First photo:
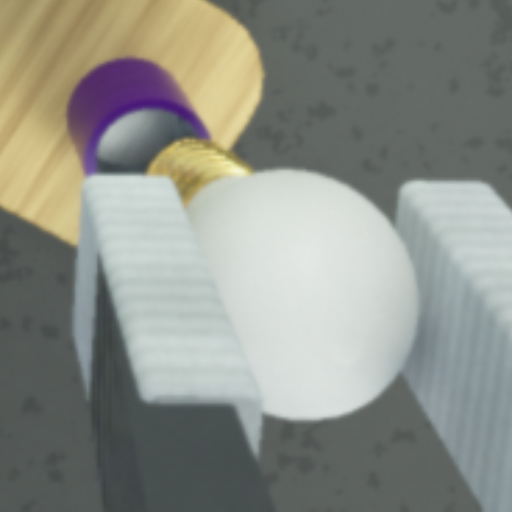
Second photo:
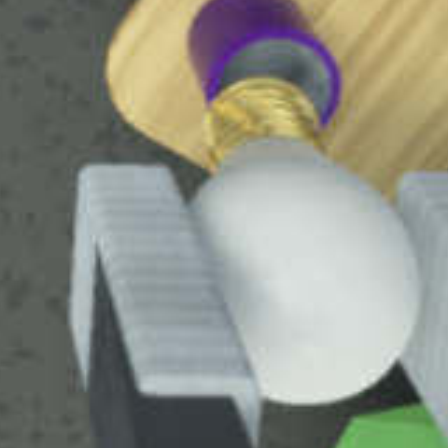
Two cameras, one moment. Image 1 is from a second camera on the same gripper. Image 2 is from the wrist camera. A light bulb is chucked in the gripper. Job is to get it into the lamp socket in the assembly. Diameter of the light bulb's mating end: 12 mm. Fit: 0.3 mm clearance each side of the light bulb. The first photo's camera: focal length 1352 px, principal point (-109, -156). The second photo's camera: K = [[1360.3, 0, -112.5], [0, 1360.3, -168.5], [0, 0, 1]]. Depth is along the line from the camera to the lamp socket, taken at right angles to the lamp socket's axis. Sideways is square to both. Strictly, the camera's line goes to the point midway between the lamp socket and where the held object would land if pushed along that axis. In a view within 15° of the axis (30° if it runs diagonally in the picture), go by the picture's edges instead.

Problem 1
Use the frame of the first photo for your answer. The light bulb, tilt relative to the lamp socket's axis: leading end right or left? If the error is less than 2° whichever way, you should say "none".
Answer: Left
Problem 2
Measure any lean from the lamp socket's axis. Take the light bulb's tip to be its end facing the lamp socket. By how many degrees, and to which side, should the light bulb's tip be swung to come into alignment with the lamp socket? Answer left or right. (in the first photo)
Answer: 7.8 degrees, right
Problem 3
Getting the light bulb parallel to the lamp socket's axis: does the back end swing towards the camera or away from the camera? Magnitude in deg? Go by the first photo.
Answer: Away, 1.5°
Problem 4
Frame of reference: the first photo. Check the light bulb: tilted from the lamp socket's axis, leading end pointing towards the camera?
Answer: No
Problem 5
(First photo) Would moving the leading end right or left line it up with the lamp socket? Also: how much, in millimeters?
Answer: Left, 2.8 mm
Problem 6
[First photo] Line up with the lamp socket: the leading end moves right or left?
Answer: Left
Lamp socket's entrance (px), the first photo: (149, 160)
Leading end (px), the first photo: (192, 187)
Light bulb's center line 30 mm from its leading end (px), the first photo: (314, 313)
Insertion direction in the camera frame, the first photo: [-0.04, -0.21, 0.98]
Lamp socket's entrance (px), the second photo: (273, 90)
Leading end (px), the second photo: (261, 122)
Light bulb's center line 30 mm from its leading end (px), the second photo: (298, 307)
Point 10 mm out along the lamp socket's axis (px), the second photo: (295, 132)
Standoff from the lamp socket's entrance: 7.4 mm
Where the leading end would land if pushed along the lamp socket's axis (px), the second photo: (246, 91)
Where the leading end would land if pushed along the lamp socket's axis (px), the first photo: (175, 158)
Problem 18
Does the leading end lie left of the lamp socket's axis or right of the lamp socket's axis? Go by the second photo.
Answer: Left
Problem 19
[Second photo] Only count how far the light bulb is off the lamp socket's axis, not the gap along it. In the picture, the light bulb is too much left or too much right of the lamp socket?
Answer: Too much left
